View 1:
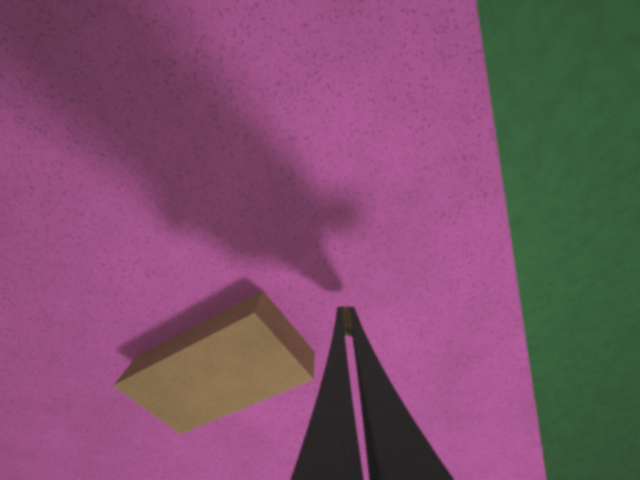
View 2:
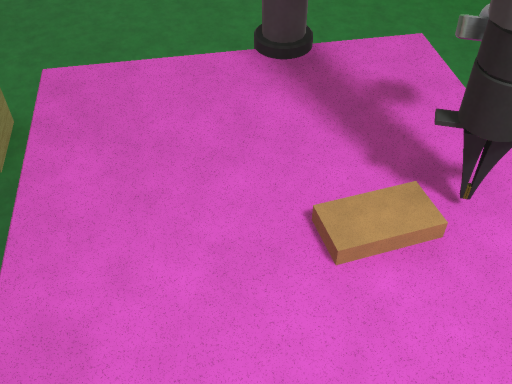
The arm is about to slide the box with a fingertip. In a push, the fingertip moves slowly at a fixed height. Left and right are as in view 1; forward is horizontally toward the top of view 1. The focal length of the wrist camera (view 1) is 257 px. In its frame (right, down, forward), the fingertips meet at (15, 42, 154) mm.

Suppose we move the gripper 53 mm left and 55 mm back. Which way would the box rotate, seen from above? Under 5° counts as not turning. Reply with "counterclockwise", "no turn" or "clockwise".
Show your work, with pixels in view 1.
The push goes from (345, 310) to (264, 373).
In view 1, it goes mostly left.
The center of mass is at (218, 367). Projected to the push's height, it's at (216, 371).
The push's line passes below the center of mass.
Pushing left, below the center of mass, turns it clockwise.
Answer: clockwise

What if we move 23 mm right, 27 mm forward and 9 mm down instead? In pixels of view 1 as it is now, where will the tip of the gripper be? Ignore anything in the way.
(384, 262)

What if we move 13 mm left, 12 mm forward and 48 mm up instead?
(325, 365)

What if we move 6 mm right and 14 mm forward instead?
(357, 290)

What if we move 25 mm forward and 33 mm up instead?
(353, 313)
